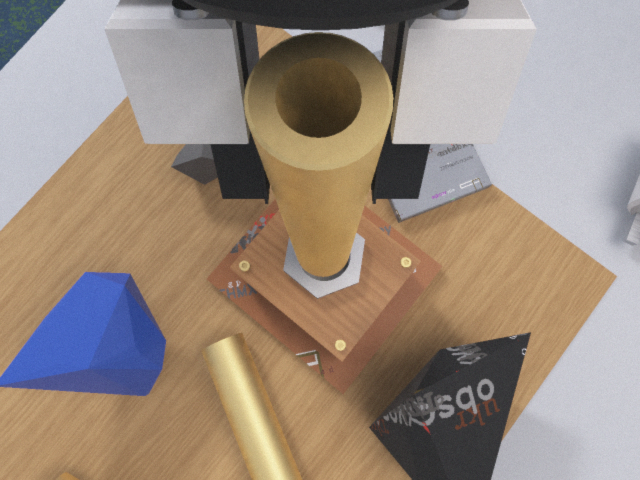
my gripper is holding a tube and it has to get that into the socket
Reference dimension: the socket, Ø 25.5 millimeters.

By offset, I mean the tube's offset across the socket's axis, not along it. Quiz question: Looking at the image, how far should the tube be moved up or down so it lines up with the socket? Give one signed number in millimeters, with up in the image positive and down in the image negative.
+1.9 mm
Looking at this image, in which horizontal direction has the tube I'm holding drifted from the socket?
To the left.
